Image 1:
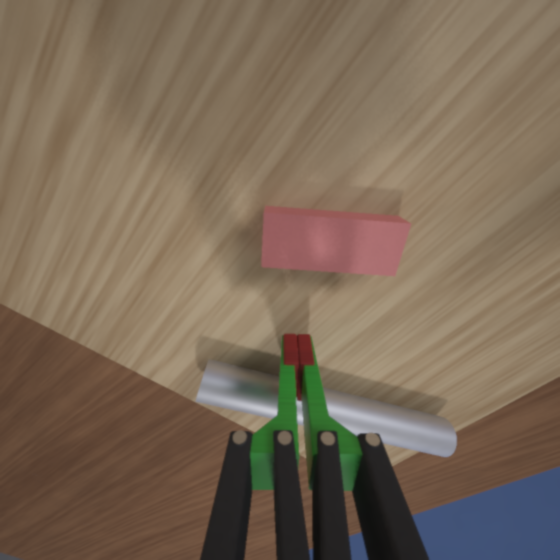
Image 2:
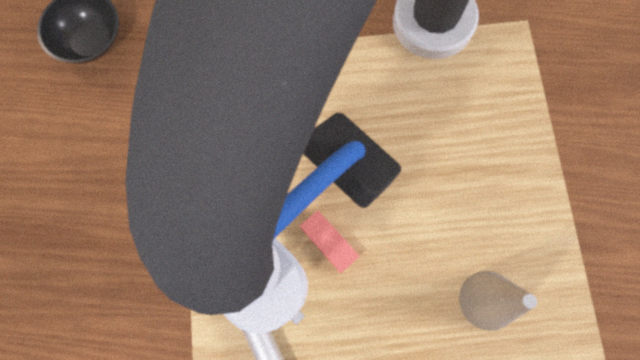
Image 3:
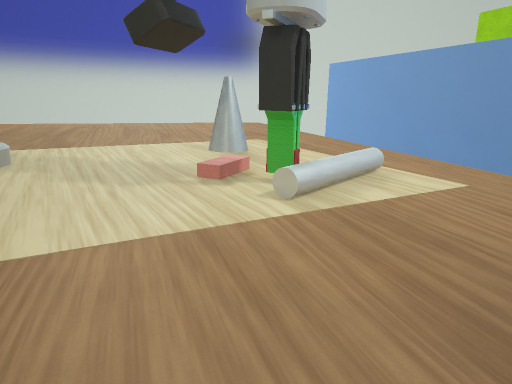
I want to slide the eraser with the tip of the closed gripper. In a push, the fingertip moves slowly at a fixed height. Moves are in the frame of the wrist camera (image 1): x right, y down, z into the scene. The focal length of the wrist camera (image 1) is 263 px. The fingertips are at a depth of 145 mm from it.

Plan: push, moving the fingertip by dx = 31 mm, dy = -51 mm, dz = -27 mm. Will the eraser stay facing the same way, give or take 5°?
No.
